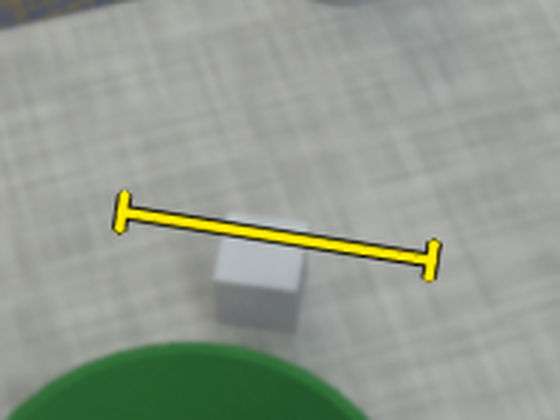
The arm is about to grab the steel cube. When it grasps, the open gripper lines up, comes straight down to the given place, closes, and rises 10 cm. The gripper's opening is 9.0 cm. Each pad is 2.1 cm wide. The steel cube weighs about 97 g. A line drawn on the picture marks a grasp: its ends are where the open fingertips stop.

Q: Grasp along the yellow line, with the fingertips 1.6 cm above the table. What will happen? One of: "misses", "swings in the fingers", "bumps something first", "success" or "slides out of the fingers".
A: success
